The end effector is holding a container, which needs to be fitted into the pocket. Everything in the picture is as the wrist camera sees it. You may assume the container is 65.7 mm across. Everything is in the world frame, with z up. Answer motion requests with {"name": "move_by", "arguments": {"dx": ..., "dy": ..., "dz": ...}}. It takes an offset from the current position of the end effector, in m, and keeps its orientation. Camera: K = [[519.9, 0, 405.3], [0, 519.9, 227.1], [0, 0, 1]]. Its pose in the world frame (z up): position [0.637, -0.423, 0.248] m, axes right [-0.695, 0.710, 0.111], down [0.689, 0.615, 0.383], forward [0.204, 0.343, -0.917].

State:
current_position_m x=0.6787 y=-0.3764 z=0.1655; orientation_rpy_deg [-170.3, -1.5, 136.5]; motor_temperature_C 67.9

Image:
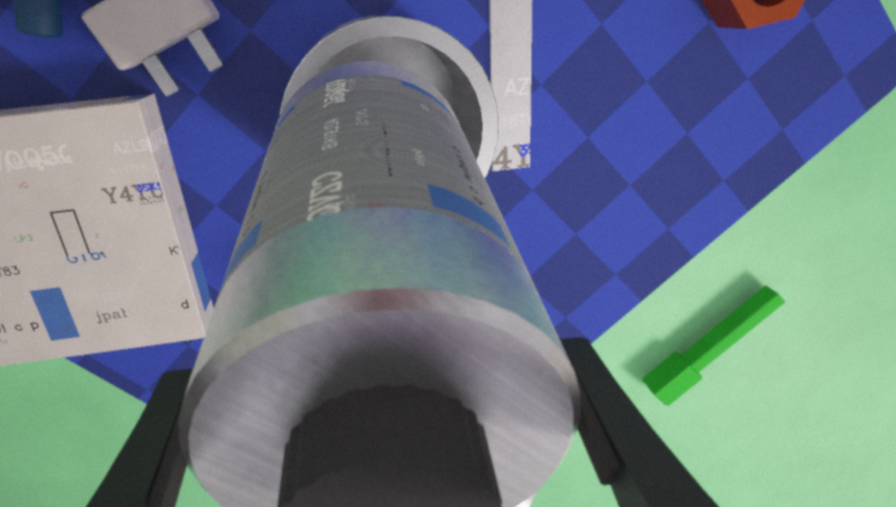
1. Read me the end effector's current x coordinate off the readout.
0.6787
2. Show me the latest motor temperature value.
67.9 C
